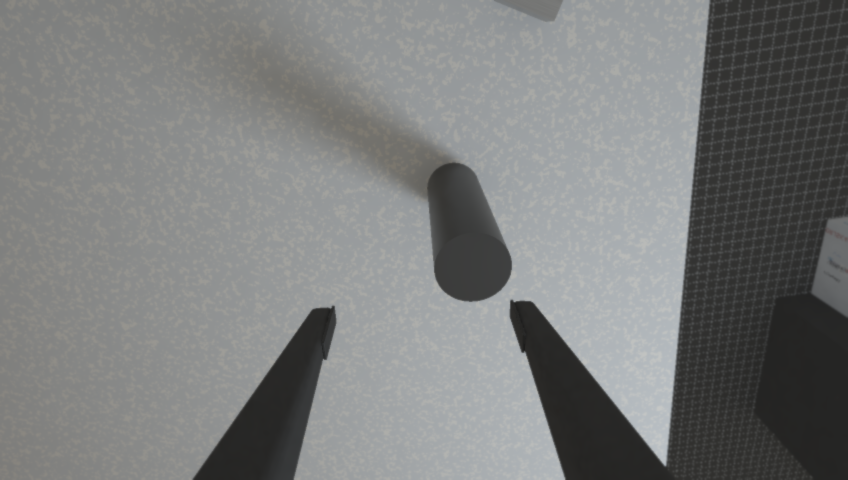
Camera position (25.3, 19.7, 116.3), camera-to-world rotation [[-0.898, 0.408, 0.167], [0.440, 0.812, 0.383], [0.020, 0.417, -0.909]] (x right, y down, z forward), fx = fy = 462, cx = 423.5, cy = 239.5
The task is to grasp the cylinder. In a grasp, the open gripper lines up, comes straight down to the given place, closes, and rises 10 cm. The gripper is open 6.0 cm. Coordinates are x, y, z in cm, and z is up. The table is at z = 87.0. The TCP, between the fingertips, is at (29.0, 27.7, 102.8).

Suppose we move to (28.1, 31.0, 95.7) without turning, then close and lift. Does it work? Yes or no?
No

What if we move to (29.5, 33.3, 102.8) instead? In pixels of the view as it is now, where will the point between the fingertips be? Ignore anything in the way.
(472, 424)

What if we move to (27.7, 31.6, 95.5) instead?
(474, 280)

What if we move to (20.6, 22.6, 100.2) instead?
(583, 47)

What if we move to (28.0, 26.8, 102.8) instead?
(436, 279)
